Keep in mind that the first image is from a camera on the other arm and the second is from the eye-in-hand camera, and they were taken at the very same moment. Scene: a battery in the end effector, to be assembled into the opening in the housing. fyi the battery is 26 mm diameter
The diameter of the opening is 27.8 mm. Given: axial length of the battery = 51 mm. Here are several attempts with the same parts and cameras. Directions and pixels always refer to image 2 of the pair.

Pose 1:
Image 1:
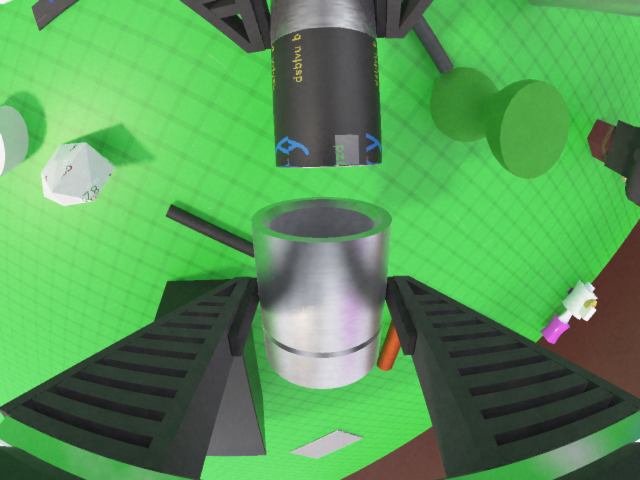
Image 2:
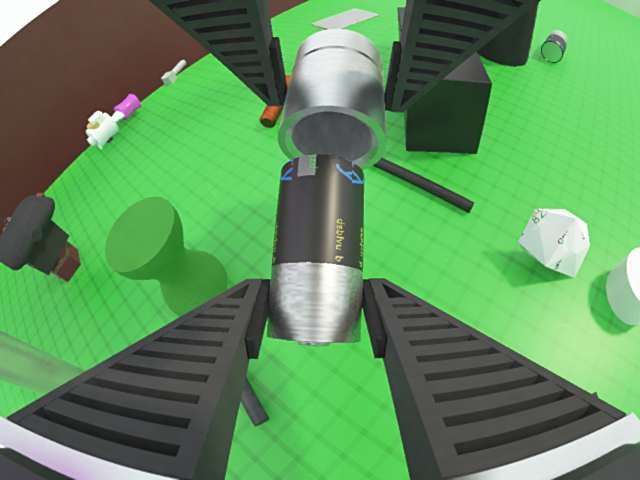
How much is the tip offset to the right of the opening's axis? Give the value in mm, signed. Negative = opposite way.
-2.0

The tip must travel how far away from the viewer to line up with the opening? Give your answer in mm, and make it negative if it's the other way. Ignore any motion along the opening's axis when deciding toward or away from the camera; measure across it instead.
1.6

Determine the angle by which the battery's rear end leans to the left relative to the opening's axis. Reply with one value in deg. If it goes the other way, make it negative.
-2.3

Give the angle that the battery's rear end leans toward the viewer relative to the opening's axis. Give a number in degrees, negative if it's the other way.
-6.8
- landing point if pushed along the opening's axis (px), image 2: (325, 140)
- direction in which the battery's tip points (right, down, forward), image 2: [0.05, -0.96, 0.26]
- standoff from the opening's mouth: 13.6 mm

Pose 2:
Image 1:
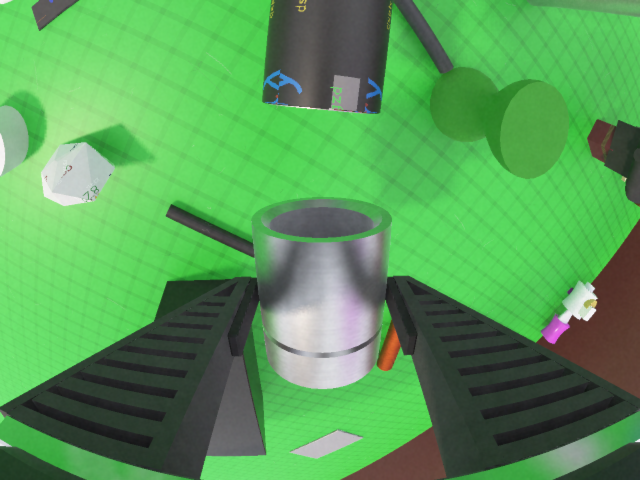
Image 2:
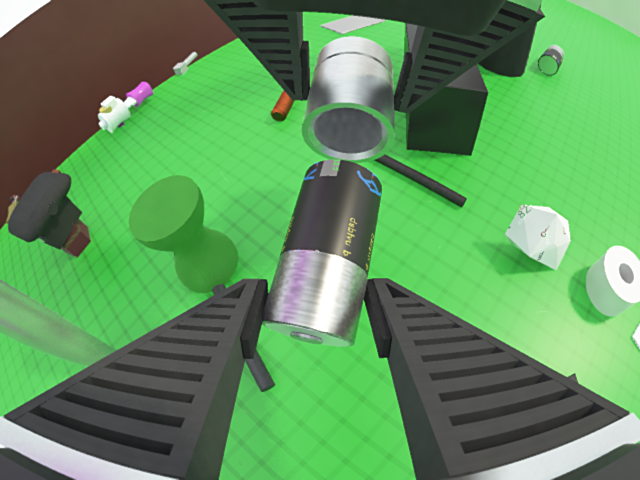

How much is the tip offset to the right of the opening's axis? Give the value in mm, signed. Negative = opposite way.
0.1

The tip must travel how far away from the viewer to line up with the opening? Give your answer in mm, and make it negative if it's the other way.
7.6

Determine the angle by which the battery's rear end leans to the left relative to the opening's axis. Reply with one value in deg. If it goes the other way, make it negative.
6.0

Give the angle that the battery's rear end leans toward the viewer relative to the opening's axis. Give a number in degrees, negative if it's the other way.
3.2
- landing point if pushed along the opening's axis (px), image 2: (349, 123)
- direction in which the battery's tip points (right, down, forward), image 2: [0.22, -0.88, 0.42]
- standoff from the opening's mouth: 27.7 mm

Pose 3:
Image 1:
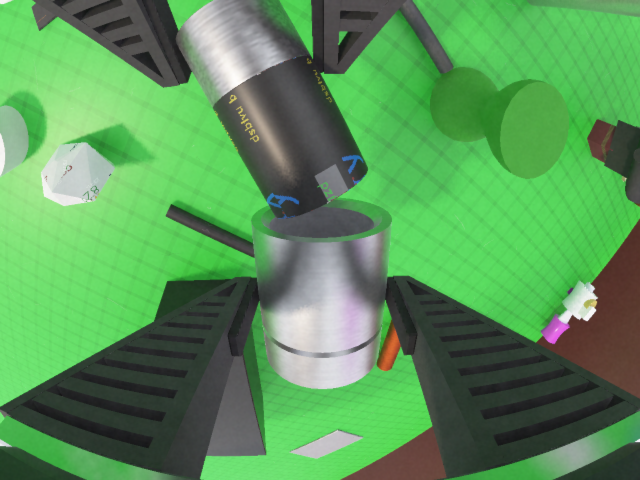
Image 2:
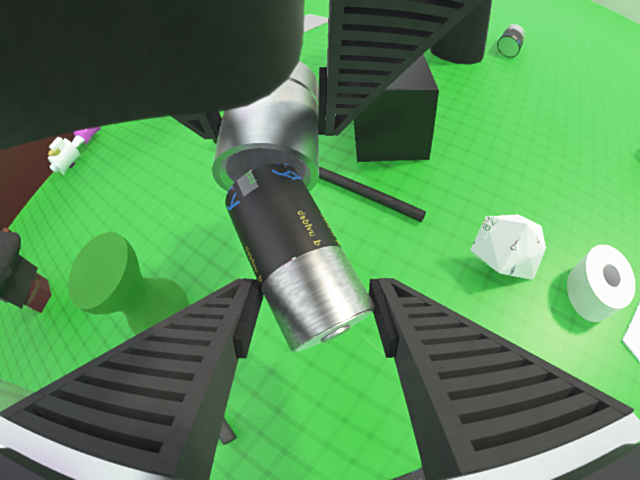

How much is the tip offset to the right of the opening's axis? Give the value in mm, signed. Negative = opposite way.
-0.4

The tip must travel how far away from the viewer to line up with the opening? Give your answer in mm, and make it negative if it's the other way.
2.5

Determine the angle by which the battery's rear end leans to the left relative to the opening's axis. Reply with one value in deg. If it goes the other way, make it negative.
-25.7

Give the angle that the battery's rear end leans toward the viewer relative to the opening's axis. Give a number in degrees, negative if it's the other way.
7.0
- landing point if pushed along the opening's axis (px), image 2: (264, 172)
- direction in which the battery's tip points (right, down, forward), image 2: [-0.45, -0.82, 0.36]
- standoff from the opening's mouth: 7.1 mm

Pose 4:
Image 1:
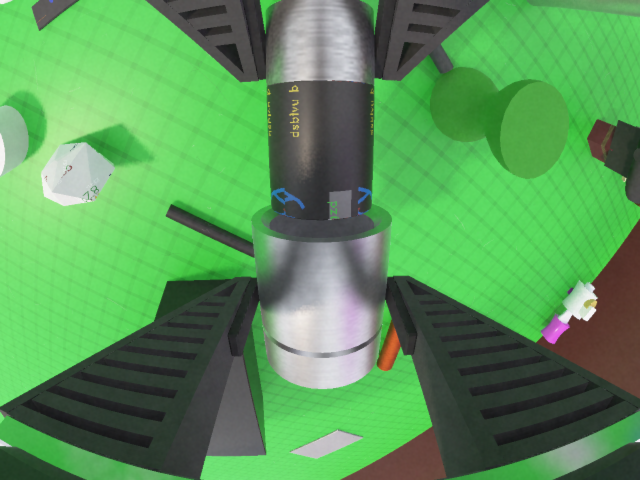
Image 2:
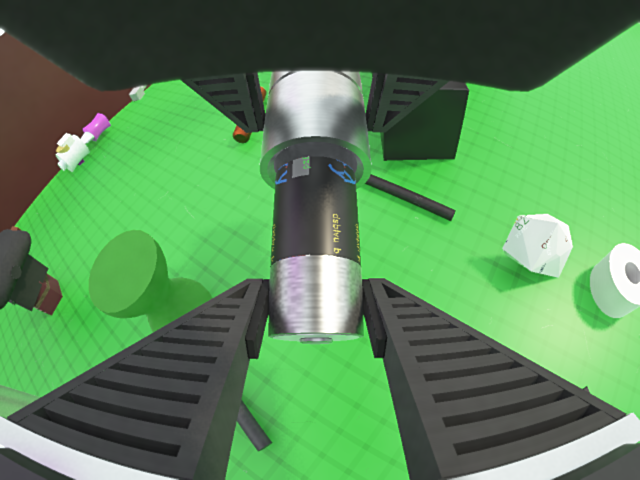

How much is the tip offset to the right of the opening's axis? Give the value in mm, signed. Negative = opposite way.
0.0

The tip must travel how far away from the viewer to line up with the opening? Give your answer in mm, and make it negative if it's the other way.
0.0

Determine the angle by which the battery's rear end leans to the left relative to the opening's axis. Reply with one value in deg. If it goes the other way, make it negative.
0.0

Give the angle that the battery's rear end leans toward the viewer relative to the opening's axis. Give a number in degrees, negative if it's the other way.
0.0
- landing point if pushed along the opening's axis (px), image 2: (315, 172)
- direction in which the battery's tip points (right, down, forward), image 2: [-0.01, -0.93, 0.38]
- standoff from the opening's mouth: 2.8 mm

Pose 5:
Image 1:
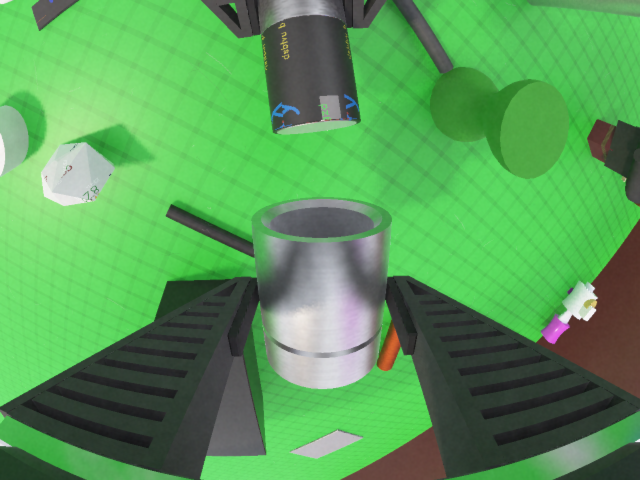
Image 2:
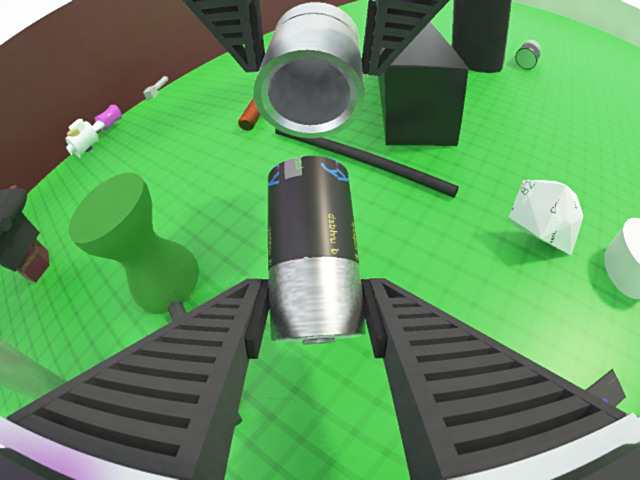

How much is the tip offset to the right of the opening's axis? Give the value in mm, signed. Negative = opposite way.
2.5

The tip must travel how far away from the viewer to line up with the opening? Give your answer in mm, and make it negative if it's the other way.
-15.3

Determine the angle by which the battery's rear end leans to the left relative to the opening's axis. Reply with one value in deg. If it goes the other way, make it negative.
-7.6

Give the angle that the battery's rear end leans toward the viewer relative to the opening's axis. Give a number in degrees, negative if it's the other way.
-8.4
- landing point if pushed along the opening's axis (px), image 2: (312, 132)
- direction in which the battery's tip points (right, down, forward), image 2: [-0.07, -0.94, 0.34]
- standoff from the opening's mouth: 22.0 mm

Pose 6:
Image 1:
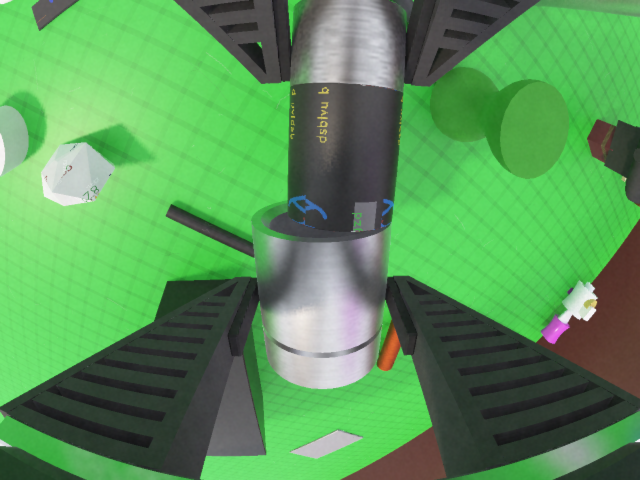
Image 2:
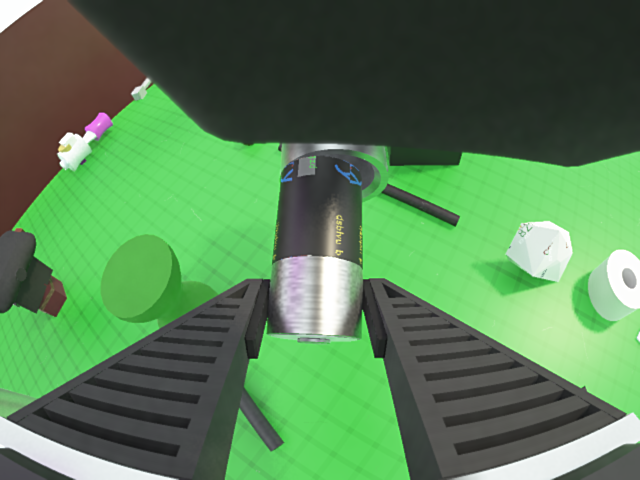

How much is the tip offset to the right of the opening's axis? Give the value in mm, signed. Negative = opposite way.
-4.2

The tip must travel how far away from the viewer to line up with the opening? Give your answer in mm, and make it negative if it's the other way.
5.0

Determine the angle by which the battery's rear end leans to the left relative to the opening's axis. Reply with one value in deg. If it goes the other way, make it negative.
2.9

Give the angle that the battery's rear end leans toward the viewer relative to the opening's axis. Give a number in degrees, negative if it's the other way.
-0.6
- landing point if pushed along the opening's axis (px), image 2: (321, 174)
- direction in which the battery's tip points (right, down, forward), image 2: [0.04, -0.93, 0.36]
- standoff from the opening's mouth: 1.6 mm
